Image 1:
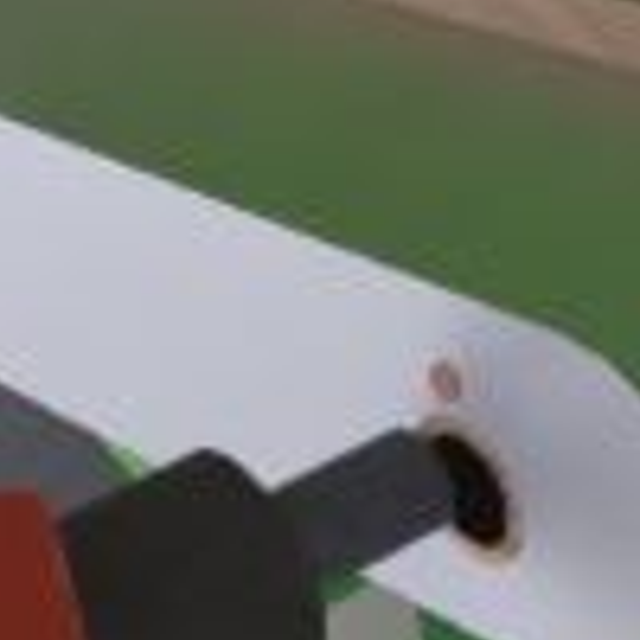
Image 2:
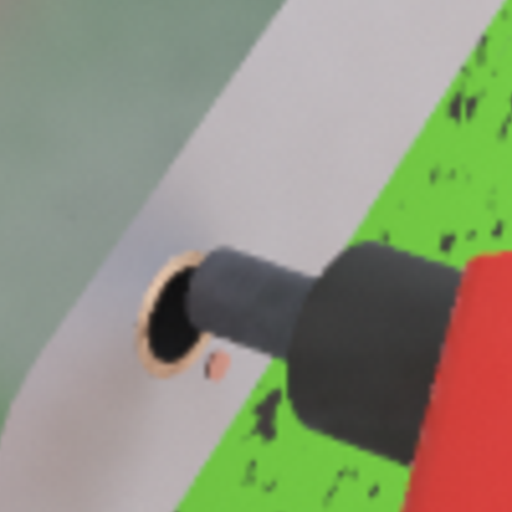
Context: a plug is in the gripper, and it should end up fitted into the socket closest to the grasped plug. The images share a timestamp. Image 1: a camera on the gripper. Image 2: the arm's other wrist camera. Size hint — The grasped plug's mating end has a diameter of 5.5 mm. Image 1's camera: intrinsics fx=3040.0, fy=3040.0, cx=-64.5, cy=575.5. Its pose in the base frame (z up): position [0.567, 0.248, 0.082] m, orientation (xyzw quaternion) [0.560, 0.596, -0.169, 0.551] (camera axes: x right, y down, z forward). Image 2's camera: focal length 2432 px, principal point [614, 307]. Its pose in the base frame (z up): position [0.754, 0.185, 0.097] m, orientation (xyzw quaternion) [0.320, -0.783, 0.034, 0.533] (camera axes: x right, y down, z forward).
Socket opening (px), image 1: [467, 489]
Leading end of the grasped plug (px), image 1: [432, 471]
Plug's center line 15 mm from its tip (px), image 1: [181, 599]
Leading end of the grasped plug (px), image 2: [204, 285]
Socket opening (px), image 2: [179, 314]
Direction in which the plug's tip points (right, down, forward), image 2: [-0.86, -0.29, 0.43]
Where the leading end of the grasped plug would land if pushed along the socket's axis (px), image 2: [203, 284]
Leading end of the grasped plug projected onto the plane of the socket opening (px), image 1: [434, 470]
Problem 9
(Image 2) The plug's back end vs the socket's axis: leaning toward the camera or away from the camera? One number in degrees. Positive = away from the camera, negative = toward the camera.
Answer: 0
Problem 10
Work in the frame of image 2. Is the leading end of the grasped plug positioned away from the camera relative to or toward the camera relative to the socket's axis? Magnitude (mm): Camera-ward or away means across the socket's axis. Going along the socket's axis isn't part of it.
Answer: Away, 1.2 mm
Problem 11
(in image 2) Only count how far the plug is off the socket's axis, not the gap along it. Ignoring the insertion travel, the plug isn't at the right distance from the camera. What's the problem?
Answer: It's too far from the camera.
